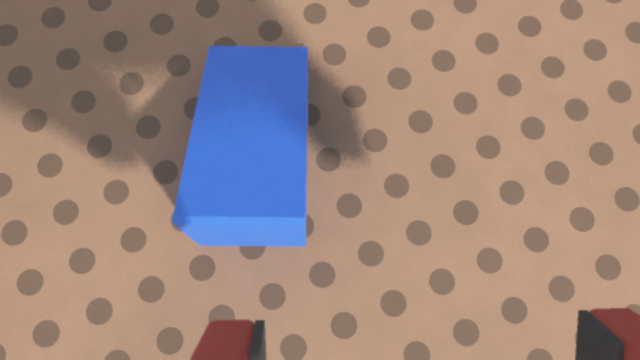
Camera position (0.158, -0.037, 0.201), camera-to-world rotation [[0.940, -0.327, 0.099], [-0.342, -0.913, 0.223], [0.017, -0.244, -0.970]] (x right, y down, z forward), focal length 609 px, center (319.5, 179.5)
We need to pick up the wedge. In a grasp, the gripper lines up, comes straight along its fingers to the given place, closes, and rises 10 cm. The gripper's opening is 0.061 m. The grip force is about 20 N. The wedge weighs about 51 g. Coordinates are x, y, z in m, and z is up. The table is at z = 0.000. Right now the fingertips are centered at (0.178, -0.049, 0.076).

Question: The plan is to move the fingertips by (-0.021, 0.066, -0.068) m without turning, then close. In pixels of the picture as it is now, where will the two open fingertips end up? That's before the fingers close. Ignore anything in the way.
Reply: (153, 177) and (341, 172)

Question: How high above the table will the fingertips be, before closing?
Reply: 0.008 m

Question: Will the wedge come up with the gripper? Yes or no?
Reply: Yes
